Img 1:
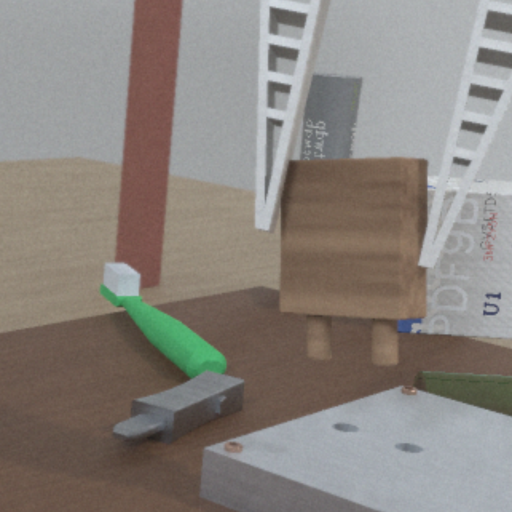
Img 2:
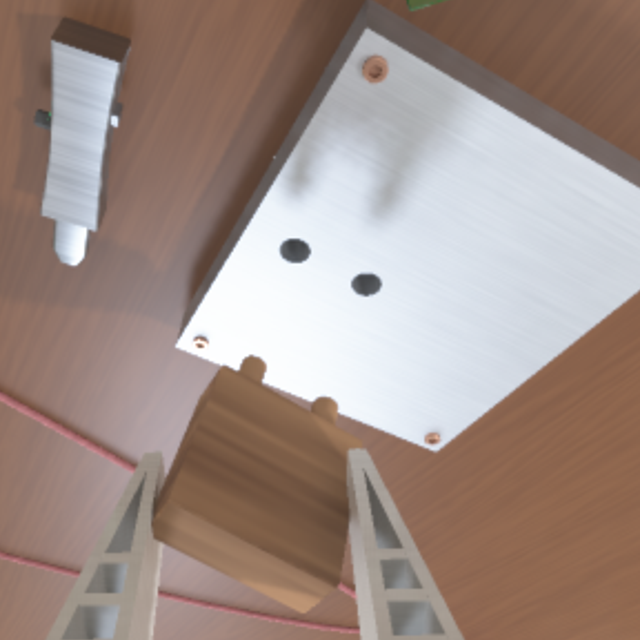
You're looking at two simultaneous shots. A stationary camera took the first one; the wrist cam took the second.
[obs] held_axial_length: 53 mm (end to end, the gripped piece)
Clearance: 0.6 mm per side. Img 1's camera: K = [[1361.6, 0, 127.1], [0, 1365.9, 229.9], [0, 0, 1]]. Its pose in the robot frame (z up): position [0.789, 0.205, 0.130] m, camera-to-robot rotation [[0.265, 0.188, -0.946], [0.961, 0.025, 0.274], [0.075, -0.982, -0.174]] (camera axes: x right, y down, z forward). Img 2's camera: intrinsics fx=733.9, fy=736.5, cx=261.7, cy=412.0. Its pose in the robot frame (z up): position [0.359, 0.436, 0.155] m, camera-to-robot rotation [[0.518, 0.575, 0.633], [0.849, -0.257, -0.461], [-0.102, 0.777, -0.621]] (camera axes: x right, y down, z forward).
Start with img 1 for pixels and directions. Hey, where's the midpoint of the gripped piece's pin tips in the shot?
[351, 361]
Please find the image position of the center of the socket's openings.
[376, 437]
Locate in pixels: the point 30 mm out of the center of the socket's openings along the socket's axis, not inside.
[388, 332]
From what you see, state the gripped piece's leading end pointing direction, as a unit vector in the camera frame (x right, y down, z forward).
[-0.01, 1.00, 0.01]
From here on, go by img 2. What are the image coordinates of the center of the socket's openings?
[331, 268]
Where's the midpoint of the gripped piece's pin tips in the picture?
[290, 384]
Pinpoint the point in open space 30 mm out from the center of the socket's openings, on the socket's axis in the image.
[325, 357]
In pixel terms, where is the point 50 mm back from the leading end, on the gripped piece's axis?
[243, 548]
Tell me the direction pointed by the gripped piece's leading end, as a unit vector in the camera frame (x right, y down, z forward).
[0.21, -0.66, 0.72]
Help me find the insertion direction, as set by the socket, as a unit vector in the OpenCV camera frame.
[0.10, -0.78, 0.62]
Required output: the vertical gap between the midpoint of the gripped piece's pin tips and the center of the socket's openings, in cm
2.45 cm
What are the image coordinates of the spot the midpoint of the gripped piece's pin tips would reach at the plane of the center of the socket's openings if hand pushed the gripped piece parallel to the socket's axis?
[297, 314]
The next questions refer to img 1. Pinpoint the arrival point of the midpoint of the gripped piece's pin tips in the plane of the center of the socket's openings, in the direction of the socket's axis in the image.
[341, 451]
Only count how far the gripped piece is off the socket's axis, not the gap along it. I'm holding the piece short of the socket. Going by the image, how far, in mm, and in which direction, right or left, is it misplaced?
8.9 mm, left
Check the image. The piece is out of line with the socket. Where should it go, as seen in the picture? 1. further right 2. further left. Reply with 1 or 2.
1
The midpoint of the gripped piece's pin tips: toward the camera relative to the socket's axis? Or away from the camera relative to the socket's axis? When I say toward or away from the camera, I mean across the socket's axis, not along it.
toward
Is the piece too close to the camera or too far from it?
Too close
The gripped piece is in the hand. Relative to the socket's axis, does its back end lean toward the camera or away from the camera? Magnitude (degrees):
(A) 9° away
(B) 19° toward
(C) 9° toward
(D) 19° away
A
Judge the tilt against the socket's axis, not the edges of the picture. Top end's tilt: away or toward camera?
away
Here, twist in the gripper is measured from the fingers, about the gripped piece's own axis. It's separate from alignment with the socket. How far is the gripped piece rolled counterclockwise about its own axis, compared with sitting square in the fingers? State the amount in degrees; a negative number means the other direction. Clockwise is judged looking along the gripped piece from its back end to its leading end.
-30
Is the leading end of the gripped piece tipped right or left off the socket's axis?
right
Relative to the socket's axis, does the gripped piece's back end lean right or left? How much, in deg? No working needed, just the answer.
left, 6°
